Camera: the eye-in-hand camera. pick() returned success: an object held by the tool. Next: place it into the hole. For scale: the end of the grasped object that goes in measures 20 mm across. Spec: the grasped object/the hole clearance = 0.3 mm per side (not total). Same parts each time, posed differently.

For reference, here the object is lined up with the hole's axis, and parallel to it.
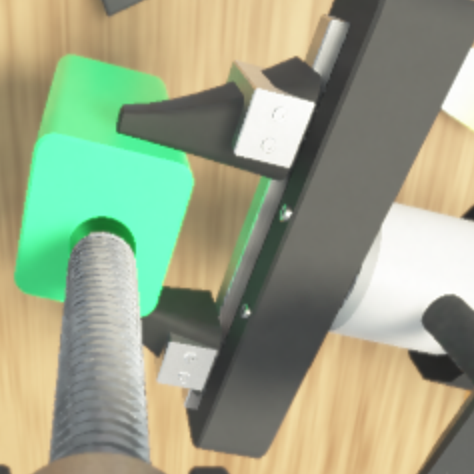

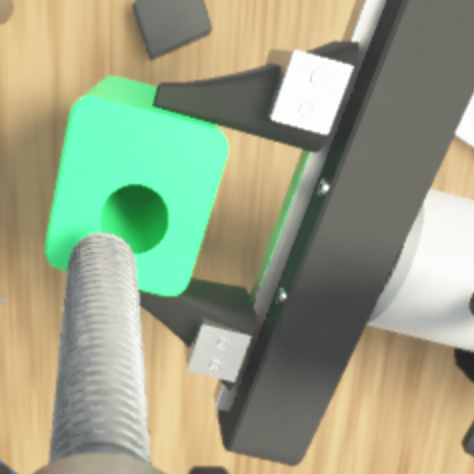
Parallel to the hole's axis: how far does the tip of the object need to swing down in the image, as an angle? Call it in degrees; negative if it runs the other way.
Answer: 9
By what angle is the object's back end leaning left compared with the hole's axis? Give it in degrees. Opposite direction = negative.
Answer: -4
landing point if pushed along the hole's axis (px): (104, 252)

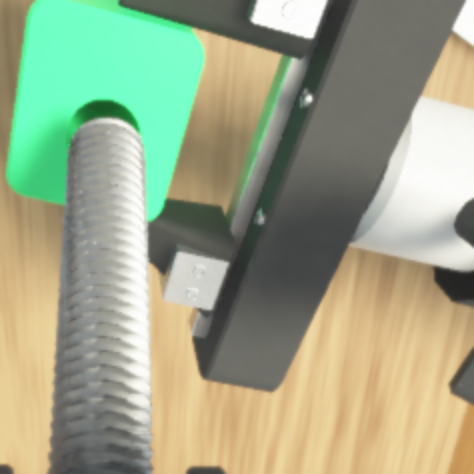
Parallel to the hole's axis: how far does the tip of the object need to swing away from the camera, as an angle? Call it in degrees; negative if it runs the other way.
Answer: 20
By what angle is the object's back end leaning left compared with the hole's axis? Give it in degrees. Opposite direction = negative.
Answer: 1
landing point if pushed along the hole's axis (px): (106, 133)

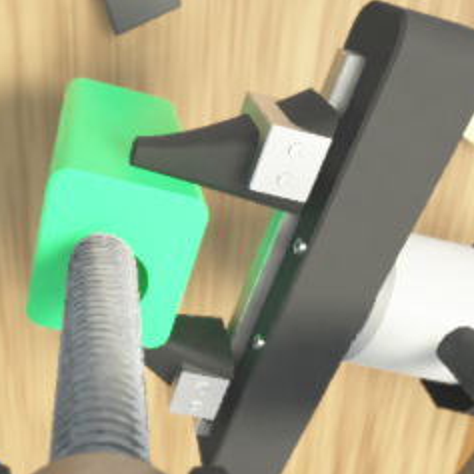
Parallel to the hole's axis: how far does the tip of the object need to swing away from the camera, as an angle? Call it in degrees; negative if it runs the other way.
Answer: 0
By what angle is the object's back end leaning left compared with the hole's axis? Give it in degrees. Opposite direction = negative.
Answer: 0
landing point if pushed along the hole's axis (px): (102, 260)

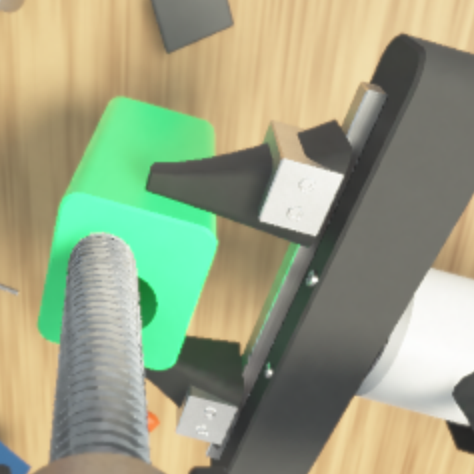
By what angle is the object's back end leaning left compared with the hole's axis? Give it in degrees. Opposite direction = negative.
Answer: -7
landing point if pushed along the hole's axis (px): (102, 261)

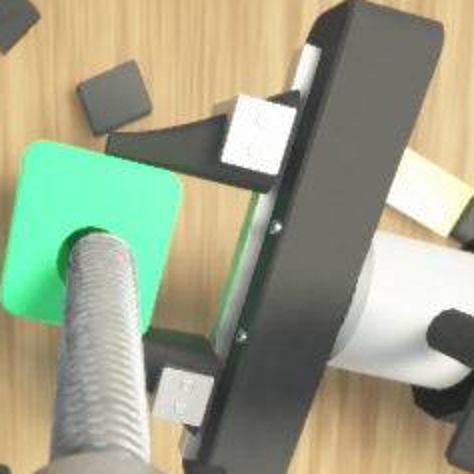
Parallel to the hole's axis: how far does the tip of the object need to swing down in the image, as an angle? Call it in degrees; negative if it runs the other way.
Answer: 16
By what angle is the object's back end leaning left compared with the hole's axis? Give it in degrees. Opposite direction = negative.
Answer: 1
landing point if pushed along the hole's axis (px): (101, 262)

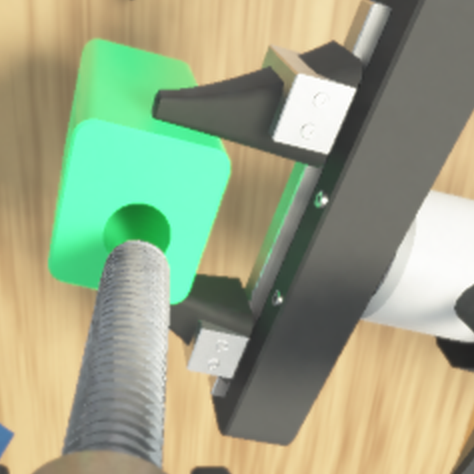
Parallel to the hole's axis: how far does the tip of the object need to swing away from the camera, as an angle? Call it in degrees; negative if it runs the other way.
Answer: -3
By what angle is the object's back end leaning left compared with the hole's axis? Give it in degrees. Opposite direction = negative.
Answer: 5
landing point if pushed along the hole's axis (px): (135, 252)

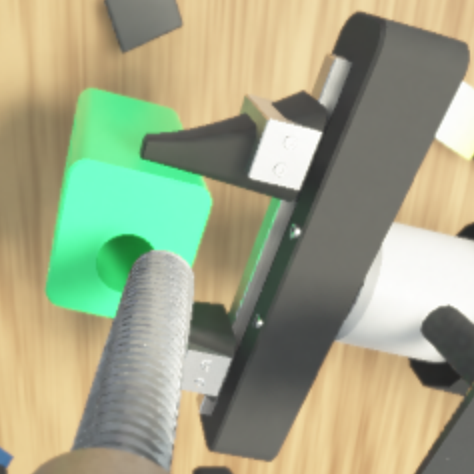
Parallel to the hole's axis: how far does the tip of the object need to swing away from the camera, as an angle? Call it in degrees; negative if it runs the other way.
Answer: -2
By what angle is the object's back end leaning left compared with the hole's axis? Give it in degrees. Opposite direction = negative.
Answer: 9
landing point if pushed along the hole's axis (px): (155, 247)
